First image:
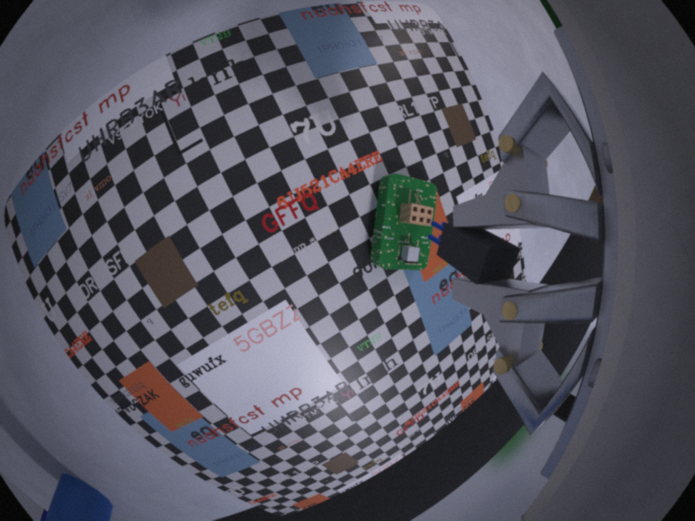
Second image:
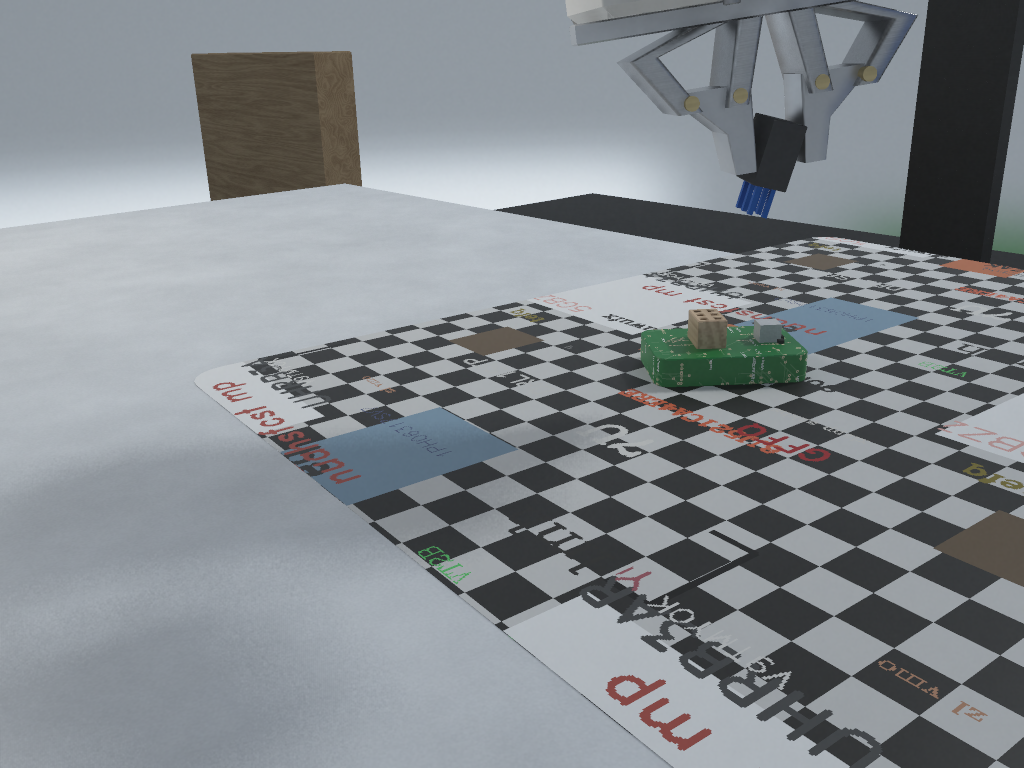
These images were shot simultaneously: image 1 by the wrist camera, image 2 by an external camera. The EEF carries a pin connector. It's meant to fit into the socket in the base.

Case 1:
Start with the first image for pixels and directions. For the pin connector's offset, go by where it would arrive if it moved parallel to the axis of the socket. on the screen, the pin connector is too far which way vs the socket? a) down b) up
a

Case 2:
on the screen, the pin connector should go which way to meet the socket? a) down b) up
b

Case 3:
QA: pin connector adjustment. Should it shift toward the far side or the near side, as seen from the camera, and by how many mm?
Far side, 21.0 mm

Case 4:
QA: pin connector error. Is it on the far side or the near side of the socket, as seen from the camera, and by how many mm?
Near side, 21.0 mm

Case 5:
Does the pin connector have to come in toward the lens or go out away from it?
out

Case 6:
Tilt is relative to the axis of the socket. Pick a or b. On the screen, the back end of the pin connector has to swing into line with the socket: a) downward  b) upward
b

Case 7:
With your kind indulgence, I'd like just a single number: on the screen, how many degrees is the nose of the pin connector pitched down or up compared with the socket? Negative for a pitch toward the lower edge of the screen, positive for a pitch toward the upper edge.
+14.5°

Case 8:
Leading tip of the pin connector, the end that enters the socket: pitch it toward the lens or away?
Toward the lens

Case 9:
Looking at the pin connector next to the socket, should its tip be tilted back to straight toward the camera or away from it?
Its tip should be tilted back toward the camera.

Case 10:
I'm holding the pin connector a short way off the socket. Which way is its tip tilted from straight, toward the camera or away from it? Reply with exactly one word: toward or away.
away
